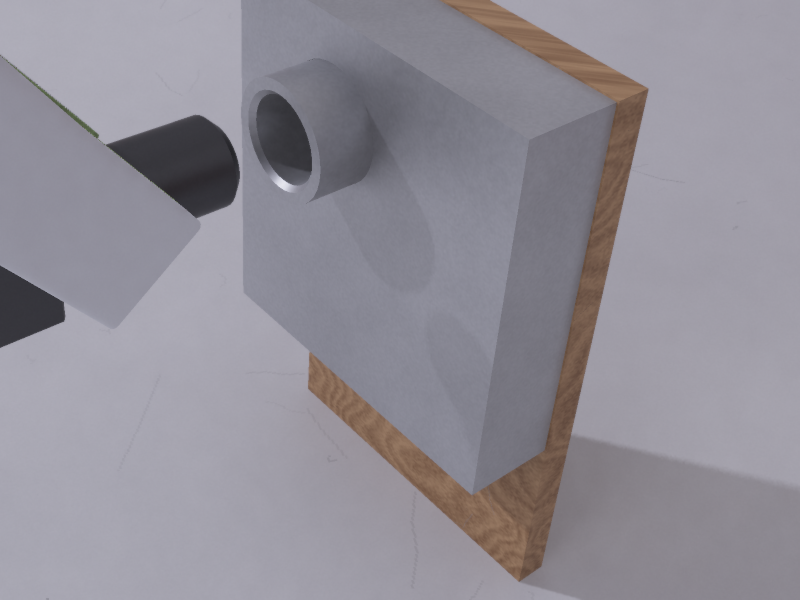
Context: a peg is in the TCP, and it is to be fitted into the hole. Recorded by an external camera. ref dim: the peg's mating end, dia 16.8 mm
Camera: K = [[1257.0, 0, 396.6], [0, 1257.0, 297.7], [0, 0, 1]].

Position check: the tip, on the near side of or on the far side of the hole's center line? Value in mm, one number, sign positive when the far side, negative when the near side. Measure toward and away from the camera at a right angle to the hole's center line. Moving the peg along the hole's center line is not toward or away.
1

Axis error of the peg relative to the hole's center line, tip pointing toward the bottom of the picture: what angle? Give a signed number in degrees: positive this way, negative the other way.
0

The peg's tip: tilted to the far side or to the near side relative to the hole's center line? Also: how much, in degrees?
0°
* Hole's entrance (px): (279, 141)
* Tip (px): (219, 157)
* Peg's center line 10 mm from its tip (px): (169, 175)
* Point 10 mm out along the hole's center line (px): (233, 159)
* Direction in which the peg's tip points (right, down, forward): [0.76, -0.36, 0.54]
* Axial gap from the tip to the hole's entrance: 12 mm
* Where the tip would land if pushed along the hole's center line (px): (275, 137)
